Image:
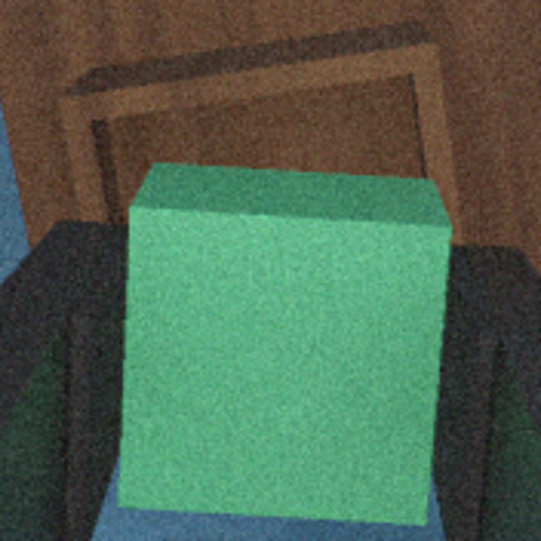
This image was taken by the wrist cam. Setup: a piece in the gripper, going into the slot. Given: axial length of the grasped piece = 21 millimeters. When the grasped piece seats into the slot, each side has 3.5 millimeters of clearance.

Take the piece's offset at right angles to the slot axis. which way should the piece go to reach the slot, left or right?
left
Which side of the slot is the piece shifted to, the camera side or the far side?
The far side, 3 mm.
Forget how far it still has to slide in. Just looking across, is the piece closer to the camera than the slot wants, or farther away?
farther away
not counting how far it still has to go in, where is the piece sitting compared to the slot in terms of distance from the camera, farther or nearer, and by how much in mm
farther, 3 mm
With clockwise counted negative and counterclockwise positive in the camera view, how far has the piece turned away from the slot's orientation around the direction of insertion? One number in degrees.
-12.0°
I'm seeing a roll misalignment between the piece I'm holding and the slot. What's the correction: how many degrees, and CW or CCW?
12.0° CCW
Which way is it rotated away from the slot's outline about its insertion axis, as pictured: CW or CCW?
CW
